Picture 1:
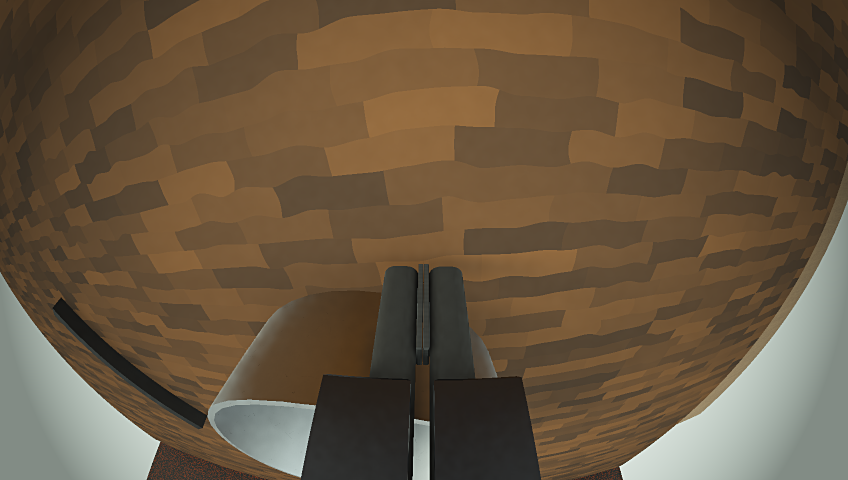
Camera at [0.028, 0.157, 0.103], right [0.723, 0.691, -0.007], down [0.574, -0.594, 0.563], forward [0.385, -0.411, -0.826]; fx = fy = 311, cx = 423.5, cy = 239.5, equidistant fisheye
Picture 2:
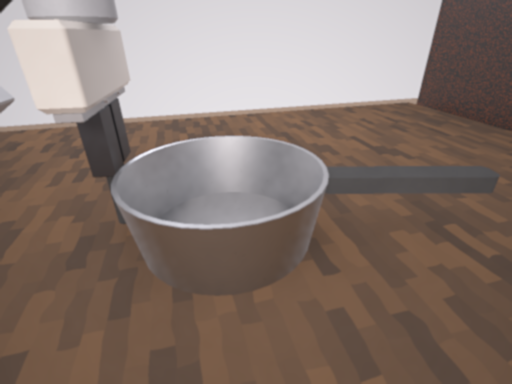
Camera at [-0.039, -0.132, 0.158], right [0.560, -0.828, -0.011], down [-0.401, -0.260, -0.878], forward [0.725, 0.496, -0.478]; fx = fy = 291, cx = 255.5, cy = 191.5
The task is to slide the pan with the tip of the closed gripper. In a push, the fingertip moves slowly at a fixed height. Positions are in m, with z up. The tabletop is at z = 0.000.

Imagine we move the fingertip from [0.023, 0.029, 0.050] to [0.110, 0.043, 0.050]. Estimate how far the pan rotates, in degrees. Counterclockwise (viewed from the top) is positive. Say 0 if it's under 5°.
-29
